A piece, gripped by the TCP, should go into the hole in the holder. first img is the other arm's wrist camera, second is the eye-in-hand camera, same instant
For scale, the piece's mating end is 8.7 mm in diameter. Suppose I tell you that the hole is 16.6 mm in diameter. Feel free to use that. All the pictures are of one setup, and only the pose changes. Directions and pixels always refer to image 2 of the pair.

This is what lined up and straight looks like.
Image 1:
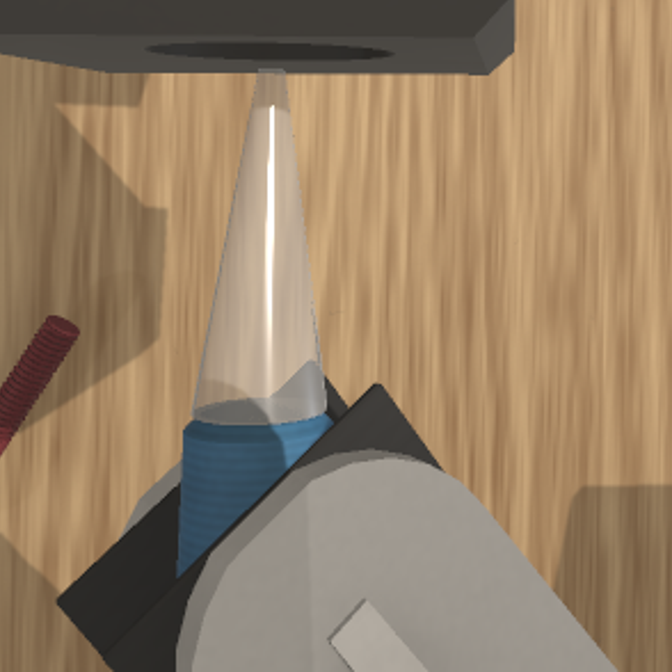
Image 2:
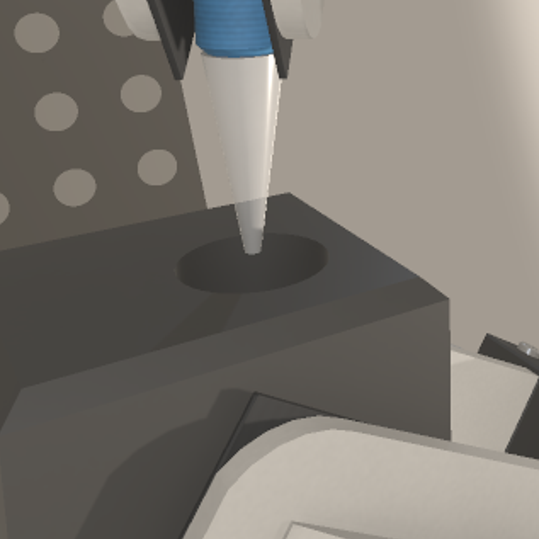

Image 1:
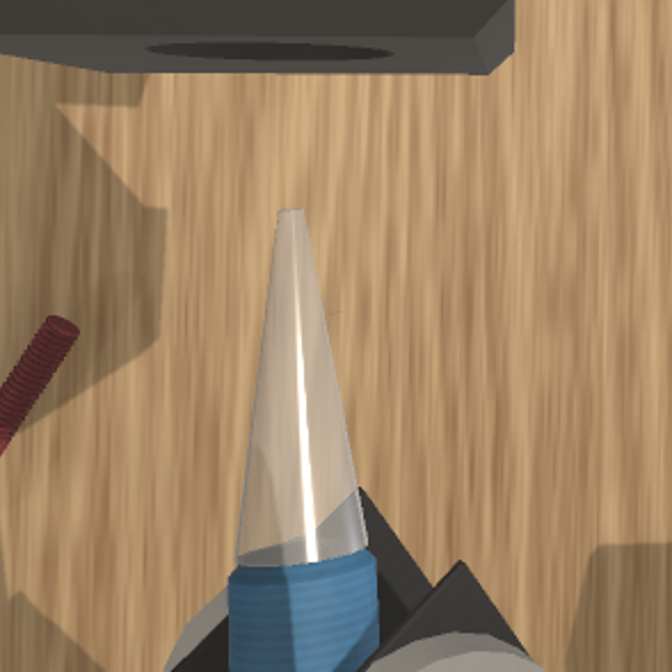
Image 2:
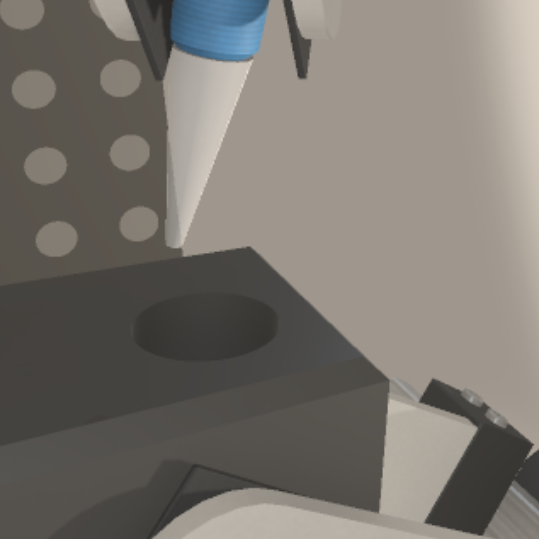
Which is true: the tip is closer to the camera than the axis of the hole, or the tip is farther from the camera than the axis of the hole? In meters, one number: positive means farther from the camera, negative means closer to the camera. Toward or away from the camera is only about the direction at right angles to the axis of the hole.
-0.0022
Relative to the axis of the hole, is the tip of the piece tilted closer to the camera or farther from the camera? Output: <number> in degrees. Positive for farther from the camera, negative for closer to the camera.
2
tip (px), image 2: (173, 244)

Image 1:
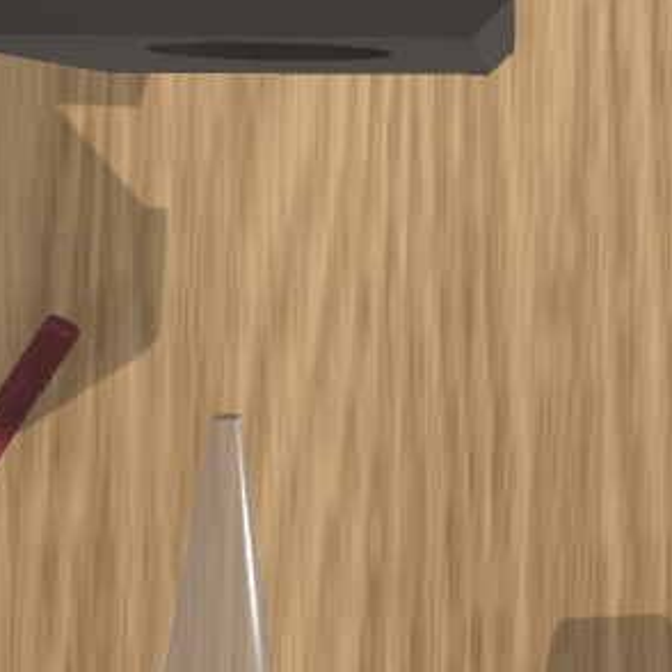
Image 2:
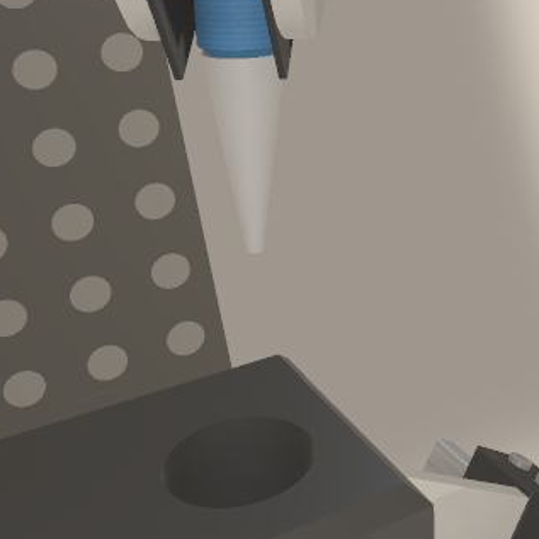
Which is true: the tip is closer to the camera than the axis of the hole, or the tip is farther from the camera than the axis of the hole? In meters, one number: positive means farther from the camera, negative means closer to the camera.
0.0024
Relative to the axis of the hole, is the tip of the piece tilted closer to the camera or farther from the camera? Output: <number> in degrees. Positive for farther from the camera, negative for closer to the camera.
0
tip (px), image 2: (254, 250)

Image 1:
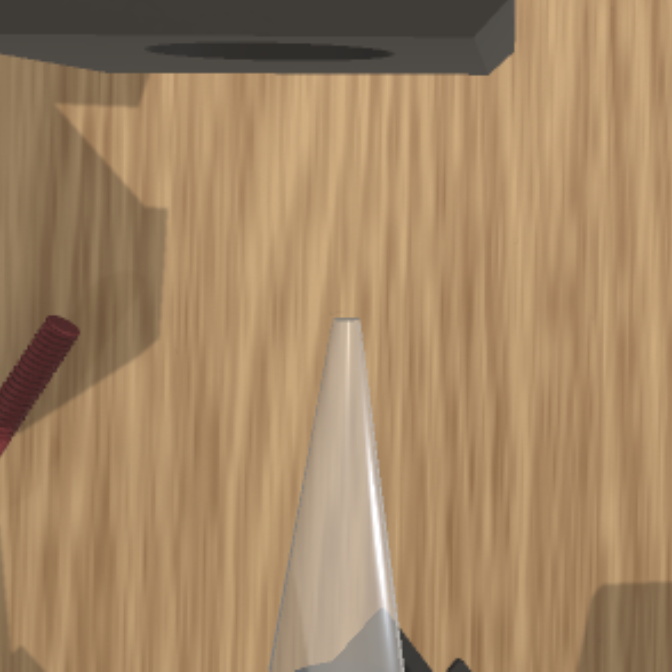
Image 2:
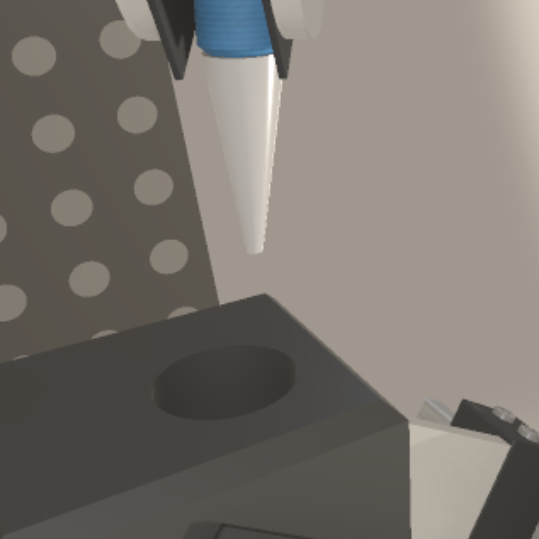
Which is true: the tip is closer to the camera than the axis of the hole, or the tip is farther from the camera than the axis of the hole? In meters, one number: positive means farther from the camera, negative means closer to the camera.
-0.0047
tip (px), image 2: (254, 250)
